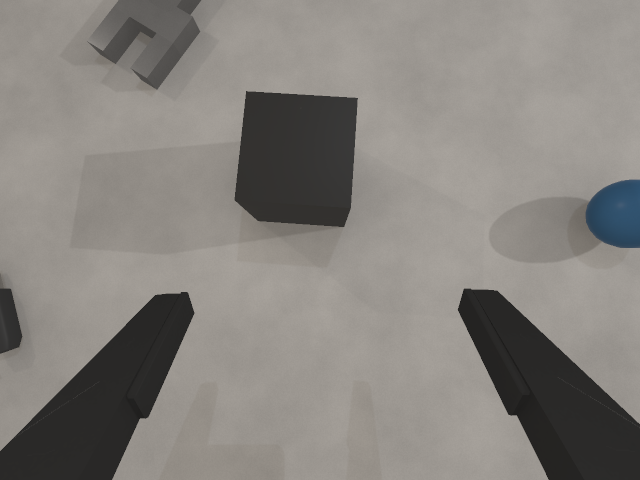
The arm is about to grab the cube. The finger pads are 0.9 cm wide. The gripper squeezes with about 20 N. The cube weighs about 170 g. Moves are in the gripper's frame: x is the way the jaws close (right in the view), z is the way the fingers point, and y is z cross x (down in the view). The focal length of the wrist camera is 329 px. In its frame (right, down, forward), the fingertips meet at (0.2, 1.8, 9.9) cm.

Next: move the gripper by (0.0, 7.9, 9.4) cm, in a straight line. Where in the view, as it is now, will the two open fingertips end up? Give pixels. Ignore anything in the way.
(265, 290) and (385, 288)

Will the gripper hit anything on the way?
Yes.

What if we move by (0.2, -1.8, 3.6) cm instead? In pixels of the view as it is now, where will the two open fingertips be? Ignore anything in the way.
(217, 196) and (440, 192)

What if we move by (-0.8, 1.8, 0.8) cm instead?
(189, 323) and (418, 321)

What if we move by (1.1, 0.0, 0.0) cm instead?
(227, 301) and (496, 298)

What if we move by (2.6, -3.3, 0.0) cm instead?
(267, 203) and (596, 197)

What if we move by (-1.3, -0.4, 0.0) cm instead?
(145, 292) and (419, 288)

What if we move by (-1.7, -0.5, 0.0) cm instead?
(130, 291) and (403, 288)

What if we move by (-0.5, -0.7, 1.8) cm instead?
(191, 250) and (432, 247)

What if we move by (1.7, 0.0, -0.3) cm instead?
(245, 307) and (521, 304)
